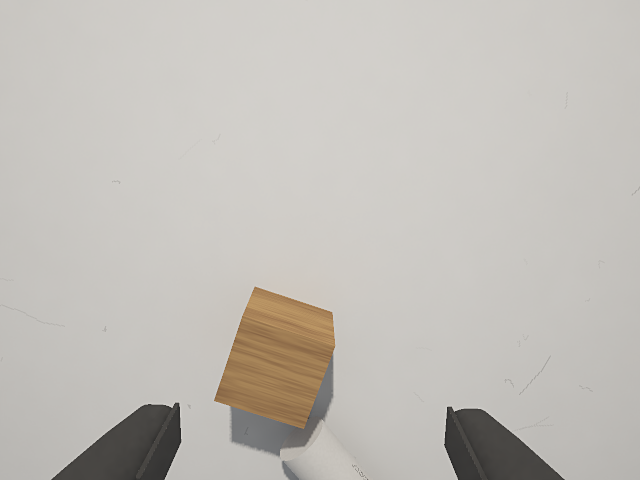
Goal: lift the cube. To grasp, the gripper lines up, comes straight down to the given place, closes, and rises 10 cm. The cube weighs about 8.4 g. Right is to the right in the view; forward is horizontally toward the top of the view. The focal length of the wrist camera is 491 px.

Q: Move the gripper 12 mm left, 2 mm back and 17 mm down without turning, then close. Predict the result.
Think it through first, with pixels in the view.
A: Open fingertips: (148, 389) and (374, 392)
Their height above the table: 30 mm
Way in: clear.
Between the pads: nothing. They close 6 mm short of it.
Answer: The fingers miss it, and close on air.

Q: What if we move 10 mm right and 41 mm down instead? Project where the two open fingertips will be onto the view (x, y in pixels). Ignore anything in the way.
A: (253, 340) and (443, 343)

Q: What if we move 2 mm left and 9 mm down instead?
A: (182, 398) and (425, 401)

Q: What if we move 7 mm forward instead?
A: (178, 390) and (447, 394)
